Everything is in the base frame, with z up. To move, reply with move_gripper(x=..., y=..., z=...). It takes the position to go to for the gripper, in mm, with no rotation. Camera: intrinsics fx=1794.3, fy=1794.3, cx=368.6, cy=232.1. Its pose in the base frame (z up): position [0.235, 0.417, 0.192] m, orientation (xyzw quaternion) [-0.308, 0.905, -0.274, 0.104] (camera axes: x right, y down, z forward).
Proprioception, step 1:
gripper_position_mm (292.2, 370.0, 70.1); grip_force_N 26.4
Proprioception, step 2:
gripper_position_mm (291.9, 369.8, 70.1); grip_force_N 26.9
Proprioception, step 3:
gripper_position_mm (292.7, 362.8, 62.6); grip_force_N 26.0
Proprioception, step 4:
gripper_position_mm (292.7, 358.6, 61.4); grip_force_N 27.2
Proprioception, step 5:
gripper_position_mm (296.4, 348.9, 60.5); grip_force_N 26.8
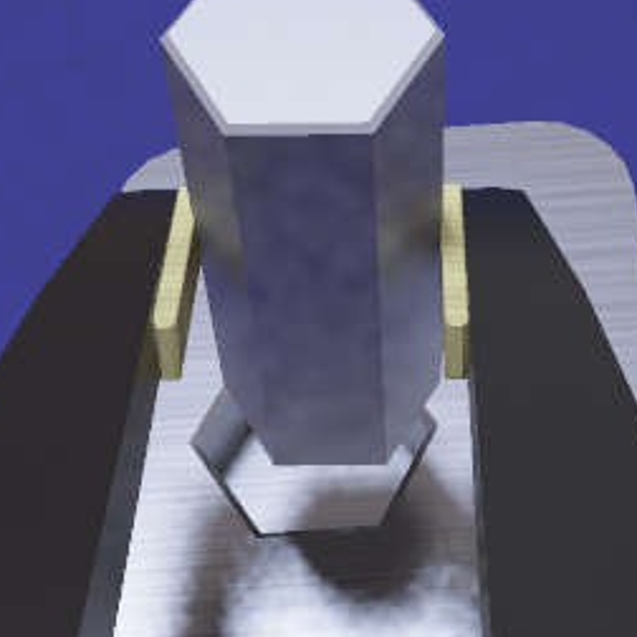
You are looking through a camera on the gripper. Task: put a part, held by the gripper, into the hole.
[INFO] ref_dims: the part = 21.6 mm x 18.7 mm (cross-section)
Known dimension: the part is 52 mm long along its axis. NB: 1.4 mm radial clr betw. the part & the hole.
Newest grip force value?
26.8 N
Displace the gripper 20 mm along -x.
move_gripper(x=276.4, y=348.9, z=60.5)
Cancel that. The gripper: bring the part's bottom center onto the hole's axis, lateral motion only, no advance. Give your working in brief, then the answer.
Now at (296.4, 348.9, 60.5)
Move by (4.1, -1.0, 0.0)
x: 296.4 + 4.1 = 300.5
y: 348.9 - 1.0 = 347.9
z: 60.5 + 0.0 = 60.5
=> move_gripper(x=300.5, y=347.9, z=60.5)
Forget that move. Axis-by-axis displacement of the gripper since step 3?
(3.7, -13.9, -2.1)
